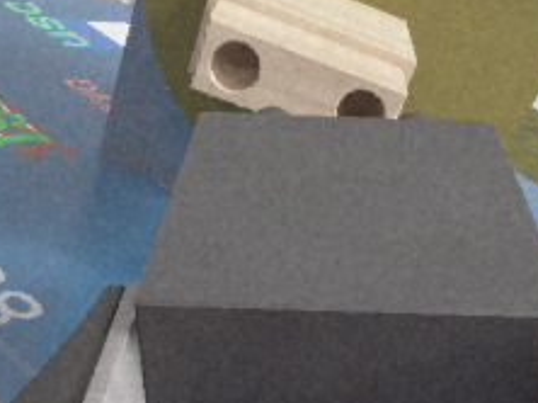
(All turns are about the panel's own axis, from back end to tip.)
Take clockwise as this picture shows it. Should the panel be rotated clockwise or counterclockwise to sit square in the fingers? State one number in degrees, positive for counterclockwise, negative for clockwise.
5
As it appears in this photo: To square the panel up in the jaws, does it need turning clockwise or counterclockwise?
counterclockwise
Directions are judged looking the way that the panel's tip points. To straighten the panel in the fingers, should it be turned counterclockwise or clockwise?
counterclockwise
